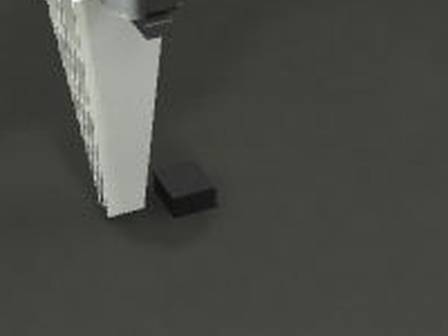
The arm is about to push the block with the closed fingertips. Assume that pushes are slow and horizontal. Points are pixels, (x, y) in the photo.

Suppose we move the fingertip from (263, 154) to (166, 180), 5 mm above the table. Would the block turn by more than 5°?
Yes.
